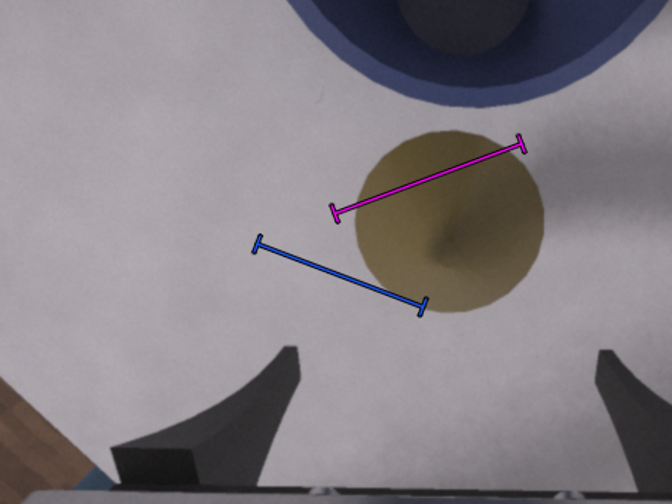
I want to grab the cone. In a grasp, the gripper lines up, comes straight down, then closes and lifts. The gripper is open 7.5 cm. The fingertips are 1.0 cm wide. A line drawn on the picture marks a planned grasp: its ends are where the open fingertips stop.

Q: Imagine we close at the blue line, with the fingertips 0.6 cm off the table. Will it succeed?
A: No.
